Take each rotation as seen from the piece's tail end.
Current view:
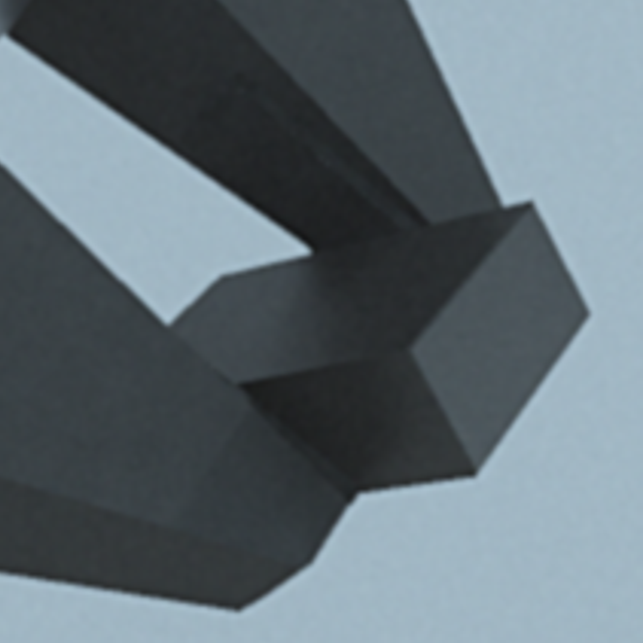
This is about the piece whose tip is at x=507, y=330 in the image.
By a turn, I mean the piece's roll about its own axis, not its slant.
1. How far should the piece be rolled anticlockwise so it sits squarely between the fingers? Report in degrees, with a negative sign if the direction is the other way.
-7
